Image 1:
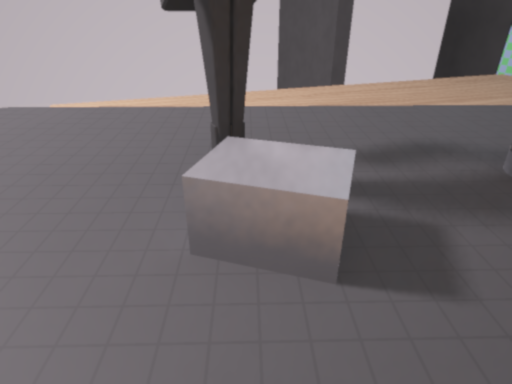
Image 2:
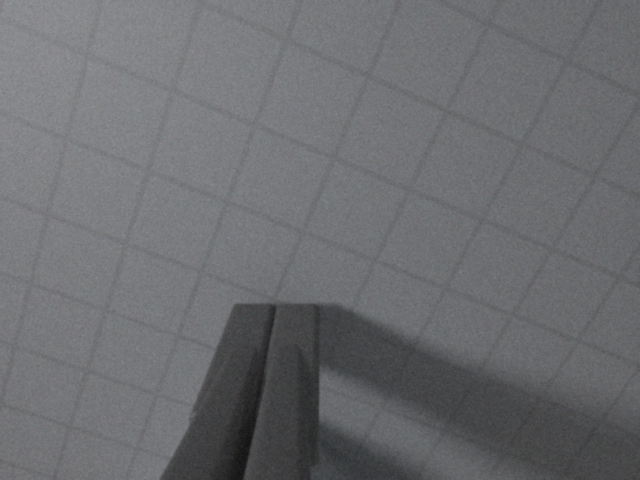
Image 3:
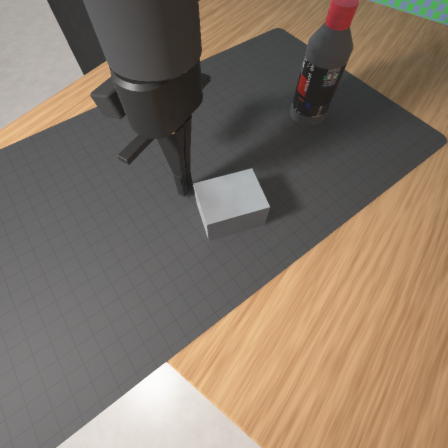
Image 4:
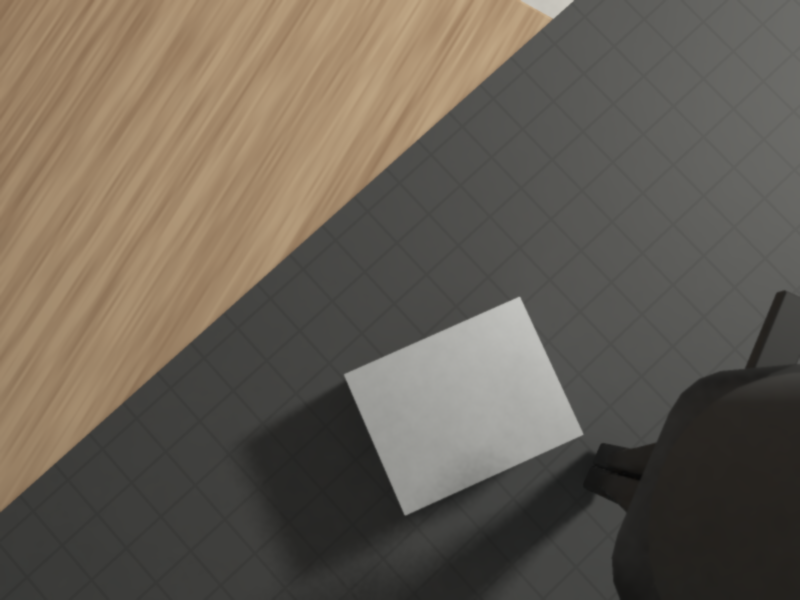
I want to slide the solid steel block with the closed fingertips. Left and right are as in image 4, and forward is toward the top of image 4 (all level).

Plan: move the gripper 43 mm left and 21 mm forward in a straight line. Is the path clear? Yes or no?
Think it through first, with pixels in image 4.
Path of the gripper's tip: [603, 469] to [494, 416]
Height above the table: 5 mm to 5 mm
After 15 mm, a finger hits the solid steel block at [581, 433].
Answer: No
